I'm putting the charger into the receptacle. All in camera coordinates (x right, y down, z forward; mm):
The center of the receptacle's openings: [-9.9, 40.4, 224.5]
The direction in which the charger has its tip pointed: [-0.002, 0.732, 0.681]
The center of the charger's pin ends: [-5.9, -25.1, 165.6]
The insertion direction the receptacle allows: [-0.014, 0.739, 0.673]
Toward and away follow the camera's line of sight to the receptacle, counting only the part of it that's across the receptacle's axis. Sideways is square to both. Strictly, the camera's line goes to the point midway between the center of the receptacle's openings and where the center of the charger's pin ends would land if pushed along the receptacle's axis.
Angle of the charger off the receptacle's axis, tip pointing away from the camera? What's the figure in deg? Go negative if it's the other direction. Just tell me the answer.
1
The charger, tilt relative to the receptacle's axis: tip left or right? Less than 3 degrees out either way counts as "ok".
ok
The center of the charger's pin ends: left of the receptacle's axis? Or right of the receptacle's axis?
Right
